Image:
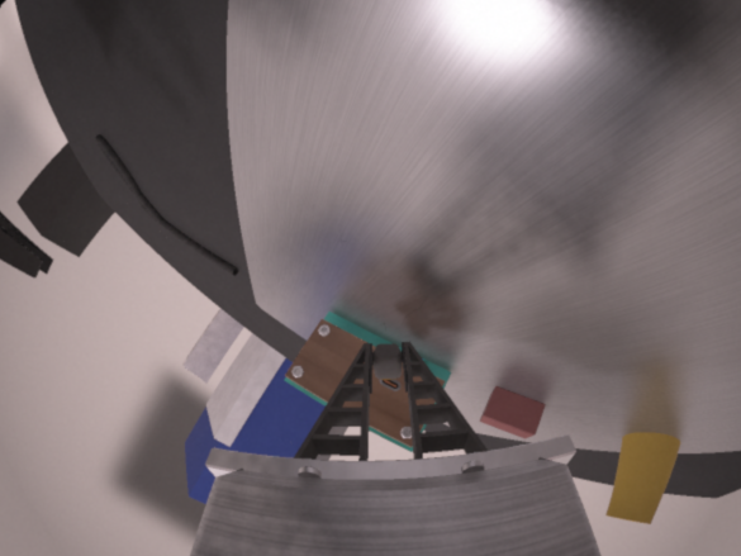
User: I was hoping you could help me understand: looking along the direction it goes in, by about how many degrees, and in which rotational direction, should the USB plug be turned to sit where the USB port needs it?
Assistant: 30° clockwise
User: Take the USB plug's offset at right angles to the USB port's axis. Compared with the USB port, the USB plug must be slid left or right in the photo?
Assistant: Right
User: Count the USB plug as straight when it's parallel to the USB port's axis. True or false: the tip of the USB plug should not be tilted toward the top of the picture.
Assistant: False
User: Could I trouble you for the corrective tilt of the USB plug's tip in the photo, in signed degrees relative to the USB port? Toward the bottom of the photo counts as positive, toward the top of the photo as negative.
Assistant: -8°
